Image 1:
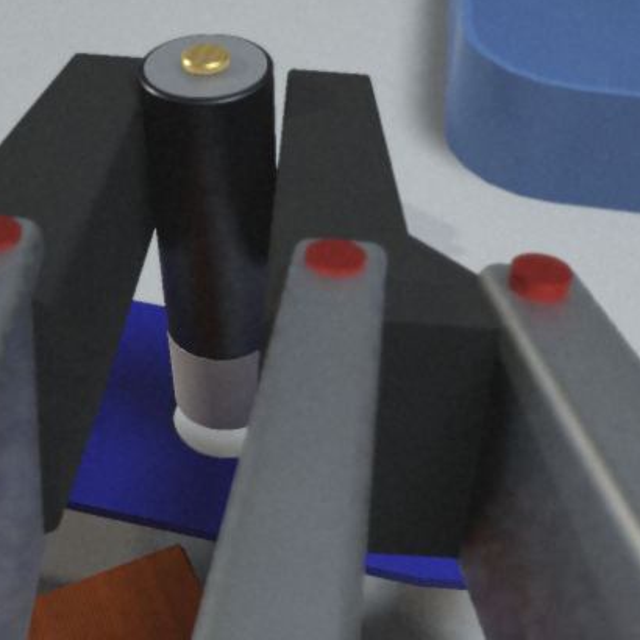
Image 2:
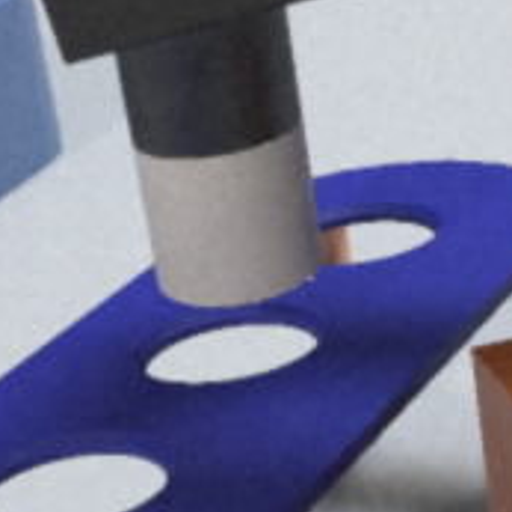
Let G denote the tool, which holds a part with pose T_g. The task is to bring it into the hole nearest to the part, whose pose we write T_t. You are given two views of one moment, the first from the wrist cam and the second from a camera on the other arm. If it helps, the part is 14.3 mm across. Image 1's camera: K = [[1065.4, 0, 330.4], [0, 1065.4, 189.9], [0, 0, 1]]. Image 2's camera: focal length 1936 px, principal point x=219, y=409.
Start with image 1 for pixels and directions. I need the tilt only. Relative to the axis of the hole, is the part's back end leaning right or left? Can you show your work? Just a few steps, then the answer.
Tip at x=229, y=390
50 mm back along its center line: x=205, y=64
If it were straight, that would be at x=236, y=60
The difference has a component of 30.4 px left
At about 9.55 px/mm, that's 30.4 / 9.55 = 3.2 mm
Its back end leans asin(3.2 / 50) = 4° that way, so its tip points right
Final answer: left

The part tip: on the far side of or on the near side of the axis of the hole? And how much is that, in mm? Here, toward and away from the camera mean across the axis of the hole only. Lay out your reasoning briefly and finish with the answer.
Image 1: tip at x=229, y=390, hole at x=229, y=410
Image 2: tip at x=241, y=273, hole at x=229, y=340
Let g be the gap along the axis, d the offset away from image 1's camera, and s the offset to the right in image 1
s ≈ -0.1 mm
In image 1 it looks 2.6 mm out along the axis: 0.67 g + 0.74 d = 2.6
In image 2 it looks 2.0 mm across the axis (right is positive): -0.95 d + 0.3 s = 2.0
Solving: g = 6.2 mm, d = -2.1 mm
Final answer: 2.1 mm to the near side

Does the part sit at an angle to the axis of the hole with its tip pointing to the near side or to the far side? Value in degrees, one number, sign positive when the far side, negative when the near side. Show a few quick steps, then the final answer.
If it were straight, the part would be seen about 43° from end-on
It's seen about 42° from end-on
Its back end leans 43 - 42 = 1° to the near side, so its tip points to the far side
Final answer: 1

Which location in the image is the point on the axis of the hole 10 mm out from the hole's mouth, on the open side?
x=230, y=358

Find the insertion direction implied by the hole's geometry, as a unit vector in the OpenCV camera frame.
[-0.07, 0.81, 0.59]

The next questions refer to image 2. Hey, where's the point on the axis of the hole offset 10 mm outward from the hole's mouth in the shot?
x=210, y=232

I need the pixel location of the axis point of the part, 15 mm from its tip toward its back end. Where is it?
x=212, y=106

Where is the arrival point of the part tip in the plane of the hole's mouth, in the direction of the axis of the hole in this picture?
x=252, y=339

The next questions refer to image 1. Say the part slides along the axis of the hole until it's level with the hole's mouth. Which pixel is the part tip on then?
x=228, y=421

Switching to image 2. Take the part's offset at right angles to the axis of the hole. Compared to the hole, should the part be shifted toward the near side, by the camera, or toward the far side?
Toward the far side, 0.7 mm.

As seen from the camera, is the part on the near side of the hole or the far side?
near

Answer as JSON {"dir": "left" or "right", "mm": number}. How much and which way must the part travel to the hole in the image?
{"dir": "left", "mm": 2.0}

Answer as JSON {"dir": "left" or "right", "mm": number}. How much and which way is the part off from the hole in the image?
{"dir": "right", "mm": 2.0}
